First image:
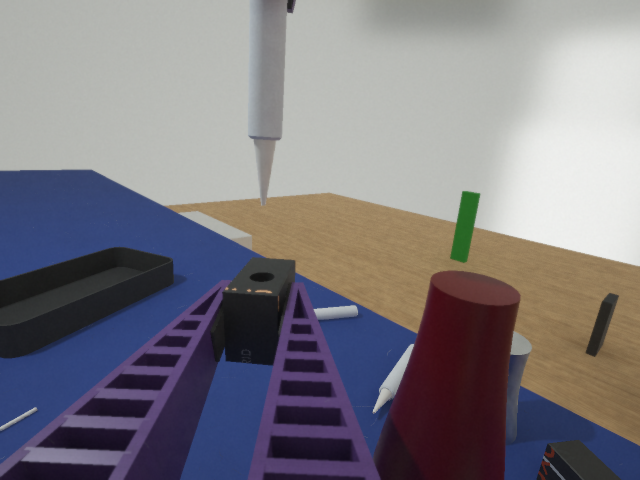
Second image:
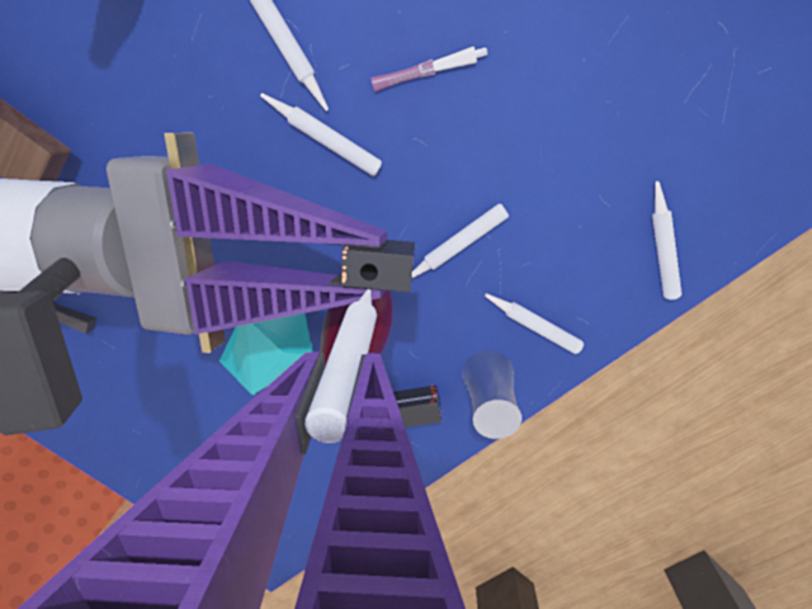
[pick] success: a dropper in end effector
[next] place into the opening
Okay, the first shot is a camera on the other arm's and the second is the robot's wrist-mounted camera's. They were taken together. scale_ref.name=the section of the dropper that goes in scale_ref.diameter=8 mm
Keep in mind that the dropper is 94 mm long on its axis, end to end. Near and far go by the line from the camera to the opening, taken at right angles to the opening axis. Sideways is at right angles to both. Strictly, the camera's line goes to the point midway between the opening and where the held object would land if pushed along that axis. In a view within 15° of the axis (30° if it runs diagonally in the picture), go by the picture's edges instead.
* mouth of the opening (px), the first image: (262, 276)
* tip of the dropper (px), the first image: (263, 205)
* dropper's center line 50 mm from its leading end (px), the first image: (267, 54)
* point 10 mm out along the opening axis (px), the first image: (261, 251)
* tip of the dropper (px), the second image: (368, 291)
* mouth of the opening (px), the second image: (369, 272)
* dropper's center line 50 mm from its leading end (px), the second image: (351, 346)
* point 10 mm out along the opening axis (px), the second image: (366, 278)
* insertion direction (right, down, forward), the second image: [0.05, -0.38, 0.92]
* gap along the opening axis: 26.9 mm
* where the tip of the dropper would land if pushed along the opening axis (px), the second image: (375, 272)
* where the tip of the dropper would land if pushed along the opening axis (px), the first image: (264, 273)
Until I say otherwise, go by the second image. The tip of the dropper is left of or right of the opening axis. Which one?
right
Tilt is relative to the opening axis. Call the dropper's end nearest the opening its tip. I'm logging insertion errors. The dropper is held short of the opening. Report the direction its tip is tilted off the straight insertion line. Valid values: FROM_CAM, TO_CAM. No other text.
TO_CAM
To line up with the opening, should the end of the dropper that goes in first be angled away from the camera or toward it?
away
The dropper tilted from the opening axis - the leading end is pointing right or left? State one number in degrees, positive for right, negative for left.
-1
